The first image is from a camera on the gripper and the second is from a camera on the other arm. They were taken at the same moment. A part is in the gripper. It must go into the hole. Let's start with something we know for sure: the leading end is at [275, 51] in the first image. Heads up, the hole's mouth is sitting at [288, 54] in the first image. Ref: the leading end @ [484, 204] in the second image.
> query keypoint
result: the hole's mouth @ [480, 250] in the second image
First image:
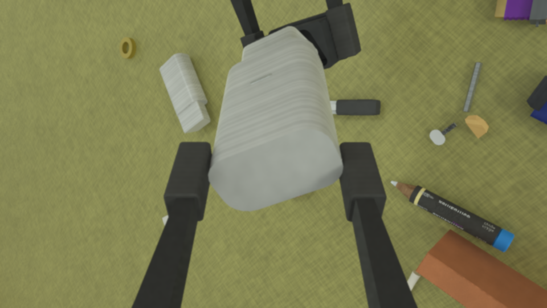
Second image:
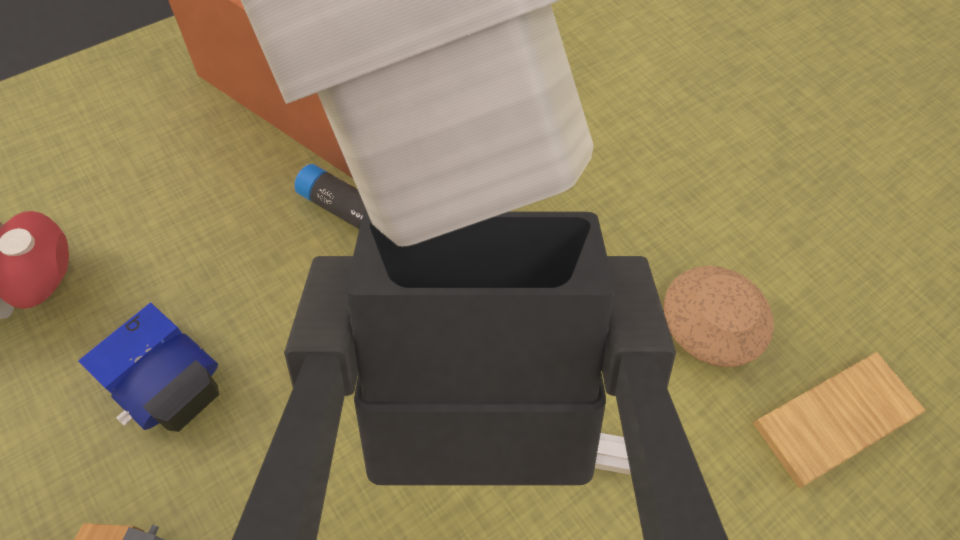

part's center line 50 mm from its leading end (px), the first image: [275, 110]
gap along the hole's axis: 11 mm
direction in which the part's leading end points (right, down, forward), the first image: [0.00, -0.63, 0.78]

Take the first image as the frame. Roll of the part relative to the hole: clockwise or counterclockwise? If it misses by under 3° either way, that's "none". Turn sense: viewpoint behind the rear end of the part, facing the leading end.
counterclockwise

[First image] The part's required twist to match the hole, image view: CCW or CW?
CW
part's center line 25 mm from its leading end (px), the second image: [422, 32]
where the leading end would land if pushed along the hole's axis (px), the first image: [285, 46]
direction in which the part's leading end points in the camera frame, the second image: [0.34, 0.89, 0.30]
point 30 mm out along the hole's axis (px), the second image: [480, 68]

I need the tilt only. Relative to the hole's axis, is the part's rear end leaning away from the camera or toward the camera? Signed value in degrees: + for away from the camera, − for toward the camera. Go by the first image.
-16.9
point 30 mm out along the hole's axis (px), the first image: [260, 70]

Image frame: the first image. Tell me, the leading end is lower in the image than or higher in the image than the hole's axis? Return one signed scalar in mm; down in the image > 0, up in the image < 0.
-4

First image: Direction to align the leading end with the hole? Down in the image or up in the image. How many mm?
down, 4 mm
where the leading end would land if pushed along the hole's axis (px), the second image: [484, 265]

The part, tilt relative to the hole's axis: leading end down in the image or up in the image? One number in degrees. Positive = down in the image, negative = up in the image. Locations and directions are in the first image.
-22.4

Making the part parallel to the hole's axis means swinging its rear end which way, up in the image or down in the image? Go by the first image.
up

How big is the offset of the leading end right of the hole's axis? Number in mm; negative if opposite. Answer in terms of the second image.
1

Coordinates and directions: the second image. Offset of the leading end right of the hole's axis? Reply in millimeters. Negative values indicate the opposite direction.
1

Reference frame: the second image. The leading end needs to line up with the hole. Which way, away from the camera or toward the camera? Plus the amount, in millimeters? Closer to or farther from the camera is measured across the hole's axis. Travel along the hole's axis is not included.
away, 4 mm

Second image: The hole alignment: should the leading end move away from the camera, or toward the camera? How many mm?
away, 4 mm
